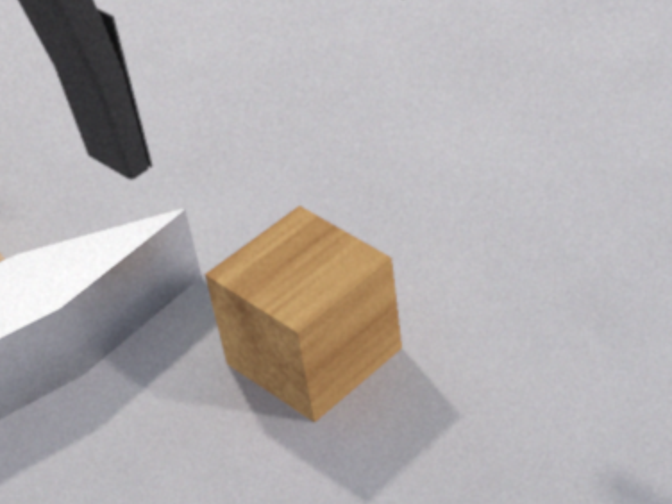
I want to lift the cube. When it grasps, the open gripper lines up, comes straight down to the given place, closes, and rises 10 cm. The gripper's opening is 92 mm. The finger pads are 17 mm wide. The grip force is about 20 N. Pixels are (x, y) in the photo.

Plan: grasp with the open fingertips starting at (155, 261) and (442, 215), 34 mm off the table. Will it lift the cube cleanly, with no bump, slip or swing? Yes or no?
No
